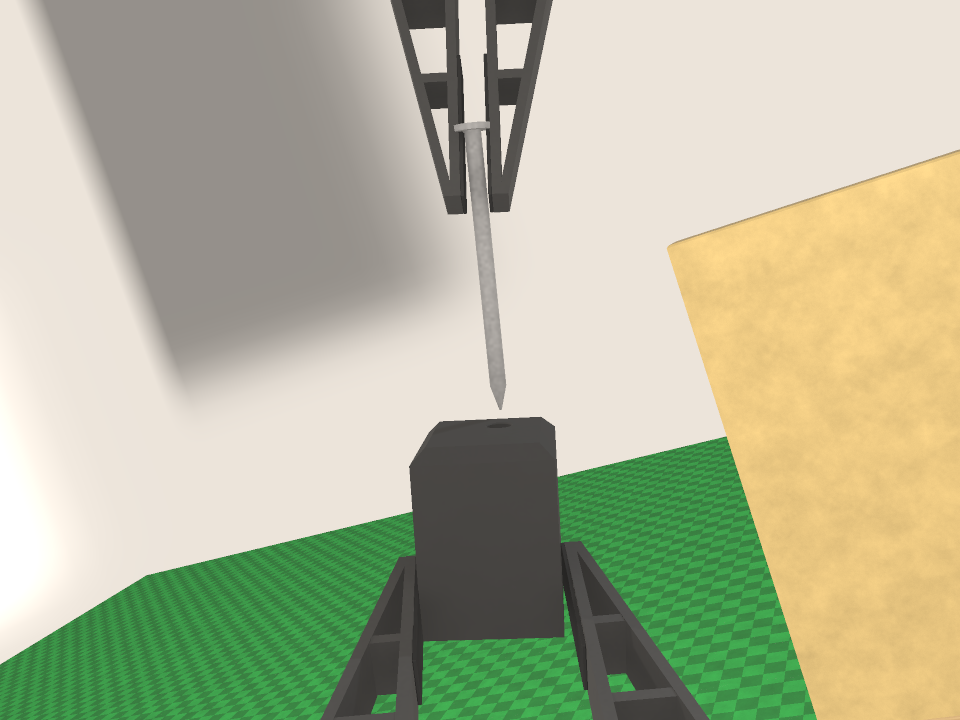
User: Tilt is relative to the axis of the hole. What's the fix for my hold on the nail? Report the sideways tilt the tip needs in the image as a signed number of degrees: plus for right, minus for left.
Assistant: -2°
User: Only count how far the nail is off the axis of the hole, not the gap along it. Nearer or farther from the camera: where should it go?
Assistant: nearer
